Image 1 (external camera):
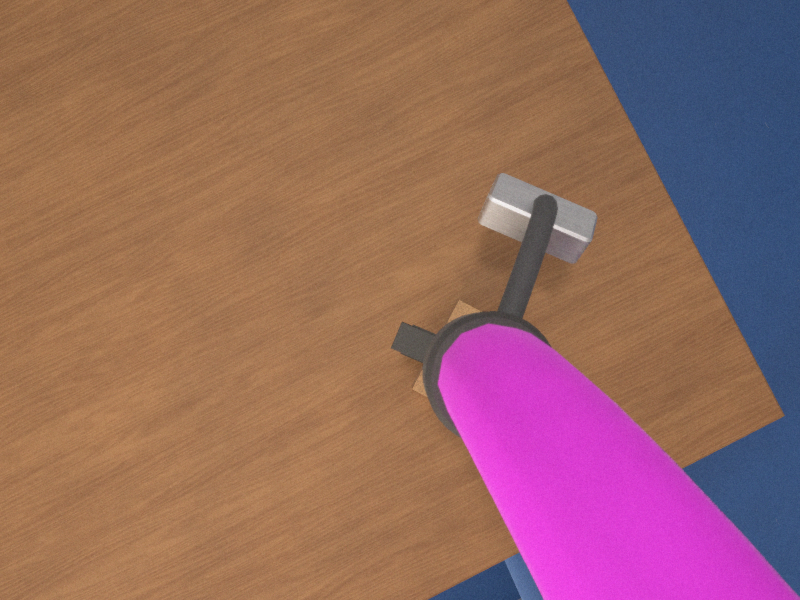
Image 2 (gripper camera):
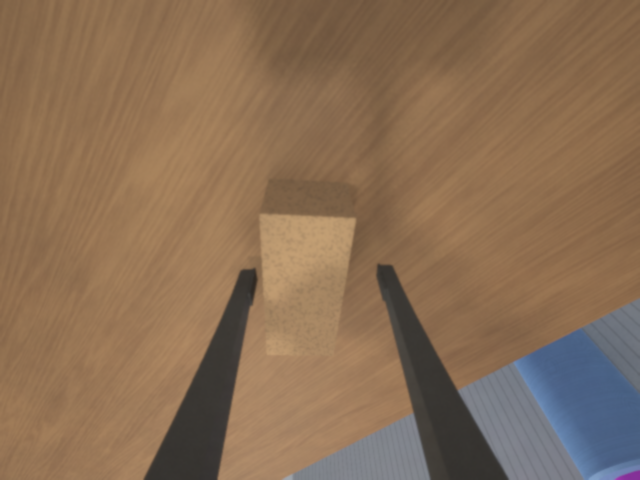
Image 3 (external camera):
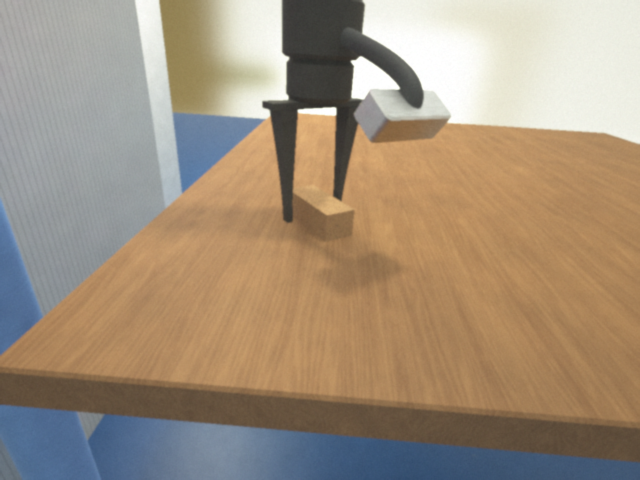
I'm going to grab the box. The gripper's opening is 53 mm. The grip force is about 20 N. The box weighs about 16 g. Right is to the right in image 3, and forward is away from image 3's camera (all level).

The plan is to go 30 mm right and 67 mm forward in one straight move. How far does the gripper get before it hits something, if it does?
About 21 mm
